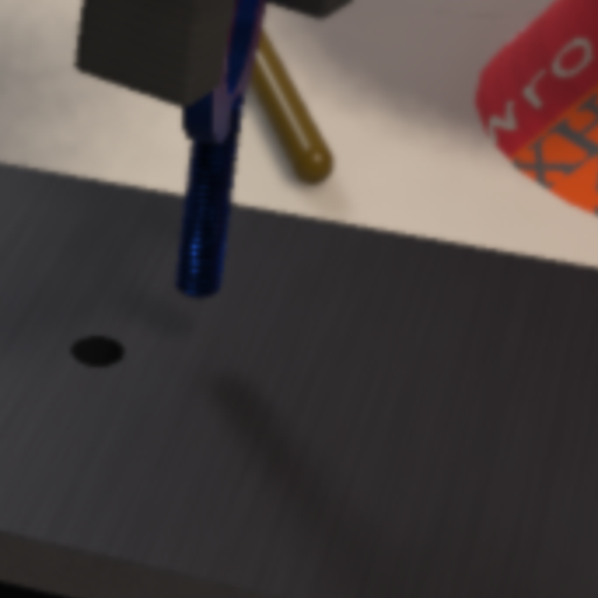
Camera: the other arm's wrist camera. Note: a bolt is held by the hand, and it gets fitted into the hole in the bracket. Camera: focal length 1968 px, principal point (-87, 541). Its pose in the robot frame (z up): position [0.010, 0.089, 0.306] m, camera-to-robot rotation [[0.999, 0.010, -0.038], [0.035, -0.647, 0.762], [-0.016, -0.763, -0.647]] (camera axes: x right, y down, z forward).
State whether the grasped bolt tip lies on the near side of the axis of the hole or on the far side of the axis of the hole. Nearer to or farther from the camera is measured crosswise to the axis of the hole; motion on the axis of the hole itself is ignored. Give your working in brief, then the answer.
Lower end at (197, 286), hole at (97, 351)
Gap along the axis ≈ 6.3 mm
Pushed straight in, it lands at (193, 335)
Its miss has a component of 21.4 px to the far side
Scale that way ≈ 5.22 px/mm
Offset = 21.4 / 5.22 = 4.1 mm
Answer: far side

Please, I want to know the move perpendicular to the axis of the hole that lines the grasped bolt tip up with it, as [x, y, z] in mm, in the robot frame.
[-10.5, -3.1, 0.0]

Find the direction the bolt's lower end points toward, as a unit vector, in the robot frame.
[-0.02, 0.01, -1.00]

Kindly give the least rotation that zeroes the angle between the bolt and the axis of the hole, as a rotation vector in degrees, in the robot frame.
[0, -1, 0]

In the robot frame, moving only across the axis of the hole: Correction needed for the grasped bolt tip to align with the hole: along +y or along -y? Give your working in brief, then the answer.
Move right ≈ -10.2 mm, along [1.00, -0.09, 0.00]
Move to the far side ≈ -4.1 mm, along [0.09, 1.00, 0.00]
y: -10.2 × -0.09 + -4.1 × 1.0 = -3.2 mm
Answer: -y

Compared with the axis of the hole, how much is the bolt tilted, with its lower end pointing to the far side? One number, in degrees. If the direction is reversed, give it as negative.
0

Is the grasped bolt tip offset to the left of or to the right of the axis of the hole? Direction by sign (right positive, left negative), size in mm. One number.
+10.2

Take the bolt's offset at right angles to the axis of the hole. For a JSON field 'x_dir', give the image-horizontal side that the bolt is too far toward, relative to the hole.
right

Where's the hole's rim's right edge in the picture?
(125, 353)

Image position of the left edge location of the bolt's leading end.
(175, 285)

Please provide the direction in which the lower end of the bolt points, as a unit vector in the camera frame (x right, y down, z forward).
[-0.01, 0.76, 0.65]

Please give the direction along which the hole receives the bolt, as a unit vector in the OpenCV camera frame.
[0.02, 0.76, 0.65]

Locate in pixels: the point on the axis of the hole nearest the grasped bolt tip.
(100, 302)

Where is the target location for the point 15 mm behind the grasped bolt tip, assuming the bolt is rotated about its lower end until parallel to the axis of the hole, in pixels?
(209, 162)
